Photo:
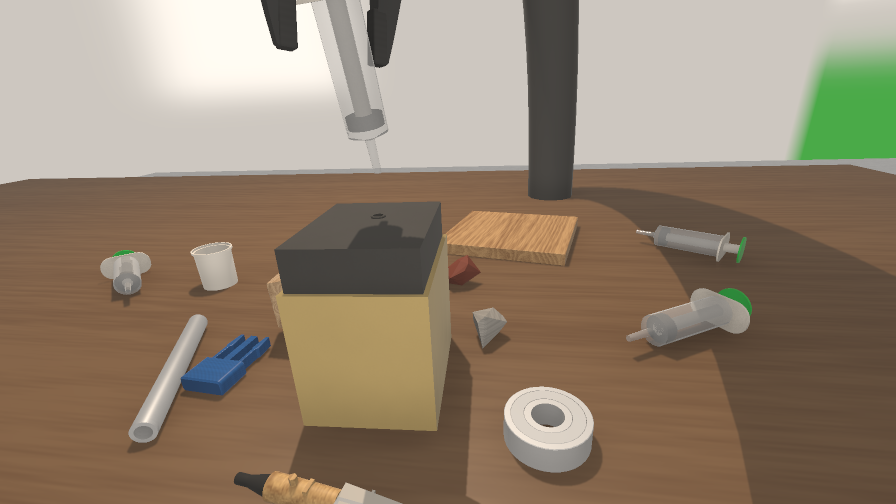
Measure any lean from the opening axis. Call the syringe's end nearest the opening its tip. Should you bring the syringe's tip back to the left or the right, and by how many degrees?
The left, 8°

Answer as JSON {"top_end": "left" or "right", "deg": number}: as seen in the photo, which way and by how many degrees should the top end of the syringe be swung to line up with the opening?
{"top_end": "right", "deg": 8}

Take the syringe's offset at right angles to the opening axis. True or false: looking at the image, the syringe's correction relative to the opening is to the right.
False

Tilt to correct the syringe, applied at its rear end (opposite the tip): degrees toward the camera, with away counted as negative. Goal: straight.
-11°
